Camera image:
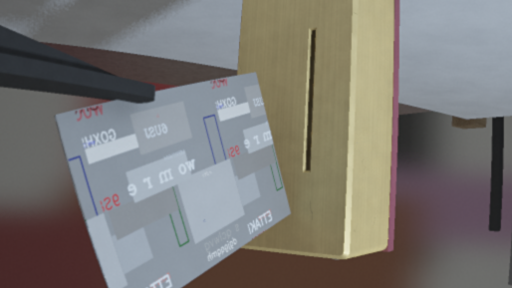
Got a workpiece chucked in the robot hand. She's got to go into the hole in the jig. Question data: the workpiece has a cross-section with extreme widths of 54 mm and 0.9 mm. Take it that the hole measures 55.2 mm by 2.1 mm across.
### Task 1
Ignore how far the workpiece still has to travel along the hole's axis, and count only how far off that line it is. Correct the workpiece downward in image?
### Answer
No

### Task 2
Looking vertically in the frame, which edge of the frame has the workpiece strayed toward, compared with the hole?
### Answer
The bottom edge

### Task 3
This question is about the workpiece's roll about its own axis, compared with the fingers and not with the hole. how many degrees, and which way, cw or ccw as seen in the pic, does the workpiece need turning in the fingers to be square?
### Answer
5° cw

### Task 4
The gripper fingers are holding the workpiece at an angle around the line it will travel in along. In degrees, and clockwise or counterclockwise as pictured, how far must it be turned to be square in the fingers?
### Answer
5 degrees, clockwise

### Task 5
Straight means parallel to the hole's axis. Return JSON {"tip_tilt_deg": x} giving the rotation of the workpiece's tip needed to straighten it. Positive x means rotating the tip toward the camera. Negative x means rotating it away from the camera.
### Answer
{"tip_tilt_deg": 7}

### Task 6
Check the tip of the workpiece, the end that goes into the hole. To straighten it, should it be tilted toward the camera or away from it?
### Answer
Toward the camera

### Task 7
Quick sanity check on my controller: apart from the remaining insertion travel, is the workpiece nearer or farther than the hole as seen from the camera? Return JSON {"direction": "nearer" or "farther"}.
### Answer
{"direction": "farther"}

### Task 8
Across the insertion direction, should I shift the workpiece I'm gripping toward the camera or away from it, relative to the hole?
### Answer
I should shift it toward the camera.

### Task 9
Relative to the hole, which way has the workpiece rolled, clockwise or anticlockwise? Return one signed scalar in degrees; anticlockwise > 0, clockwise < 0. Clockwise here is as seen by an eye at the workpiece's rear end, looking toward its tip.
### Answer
8

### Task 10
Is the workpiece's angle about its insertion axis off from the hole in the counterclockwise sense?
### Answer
Yes.

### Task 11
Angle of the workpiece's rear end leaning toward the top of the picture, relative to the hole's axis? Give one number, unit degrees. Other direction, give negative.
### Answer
-17

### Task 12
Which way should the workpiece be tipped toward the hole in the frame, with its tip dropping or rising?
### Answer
dropping

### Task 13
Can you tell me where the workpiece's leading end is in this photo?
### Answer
(272, 143)

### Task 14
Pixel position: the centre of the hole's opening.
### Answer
(309, 98)

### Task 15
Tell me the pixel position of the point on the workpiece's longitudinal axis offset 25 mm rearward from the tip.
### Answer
(232, 160)

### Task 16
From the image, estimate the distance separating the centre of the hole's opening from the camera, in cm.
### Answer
19.1 cm

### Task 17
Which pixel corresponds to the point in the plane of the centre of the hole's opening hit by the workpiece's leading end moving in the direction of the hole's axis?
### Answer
(288, 146)

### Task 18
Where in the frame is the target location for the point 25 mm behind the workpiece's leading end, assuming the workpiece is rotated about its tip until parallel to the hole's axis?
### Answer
(229, 136)
